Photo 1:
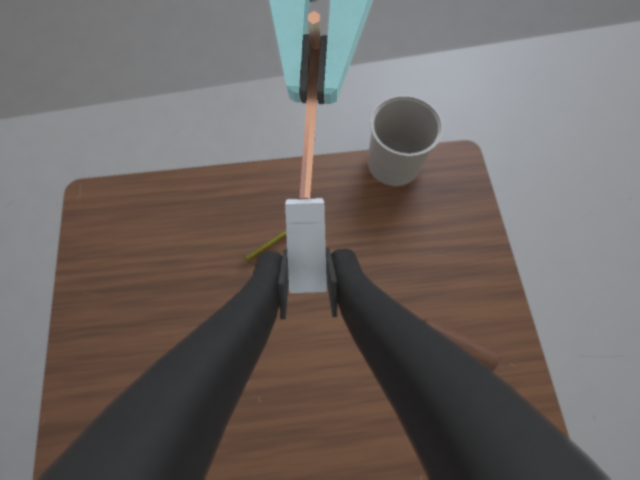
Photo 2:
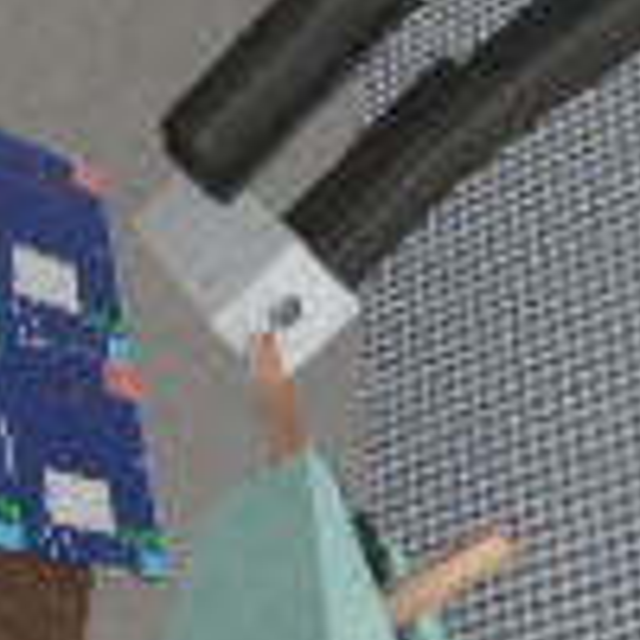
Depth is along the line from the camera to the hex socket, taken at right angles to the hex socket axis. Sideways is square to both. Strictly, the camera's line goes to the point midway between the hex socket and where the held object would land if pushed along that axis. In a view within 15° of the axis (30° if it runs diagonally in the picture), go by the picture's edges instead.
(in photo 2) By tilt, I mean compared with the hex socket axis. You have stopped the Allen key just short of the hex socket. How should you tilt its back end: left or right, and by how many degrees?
Right, 13°

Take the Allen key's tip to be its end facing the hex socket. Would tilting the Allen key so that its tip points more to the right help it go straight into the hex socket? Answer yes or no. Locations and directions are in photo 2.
no

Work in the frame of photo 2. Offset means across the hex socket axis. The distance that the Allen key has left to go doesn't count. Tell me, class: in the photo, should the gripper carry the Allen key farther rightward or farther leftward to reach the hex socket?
It should carry it farther rightward.

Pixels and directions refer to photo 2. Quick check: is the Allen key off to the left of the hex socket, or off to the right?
It's off to the left.

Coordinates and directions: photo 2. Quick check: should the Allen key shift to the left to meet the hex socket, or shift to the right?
It should shift to the right.
